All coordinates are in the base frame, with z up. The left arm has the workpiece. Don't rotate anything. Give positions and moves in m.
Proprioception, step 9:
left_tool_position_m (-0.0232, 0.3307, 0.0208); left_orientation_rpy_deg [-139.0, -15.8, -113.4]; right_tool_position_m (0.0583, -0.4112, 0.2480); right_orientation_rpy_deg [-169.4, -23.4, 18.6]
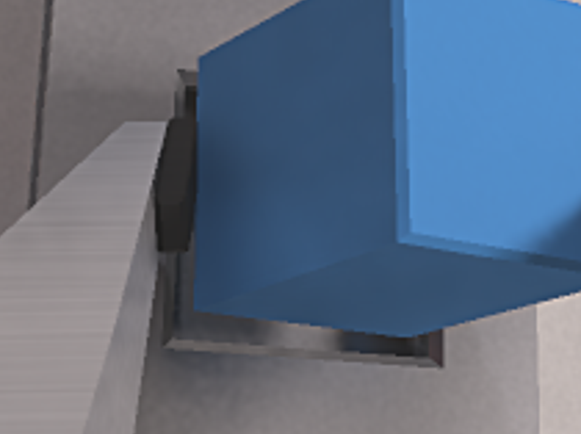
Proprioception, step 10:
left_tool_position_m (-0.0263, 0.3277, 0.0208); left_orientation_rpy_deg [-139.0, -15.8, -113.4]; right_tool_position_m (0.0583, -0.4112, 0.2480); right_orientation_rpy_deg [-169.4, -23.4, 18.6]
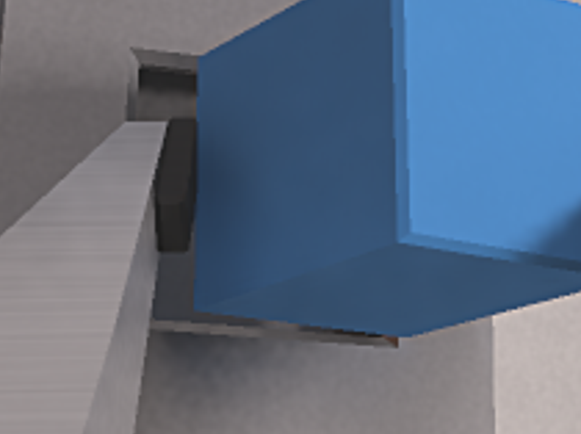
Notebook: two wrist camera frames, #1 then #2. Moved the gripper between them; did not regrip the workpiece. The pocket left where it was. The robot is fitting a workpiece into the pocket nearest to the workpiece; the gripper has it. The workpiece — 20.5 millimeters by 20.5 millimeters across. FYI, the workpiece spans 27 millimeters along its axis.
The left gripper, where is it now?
(-0.0263, 0.3277, 0.0208)

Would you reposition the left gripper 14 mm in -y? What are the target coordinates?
(-0.0263, 0.3137, 0.0208)

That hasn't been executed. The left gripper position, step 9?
(-0.0232, 0.3307, 0.0208)
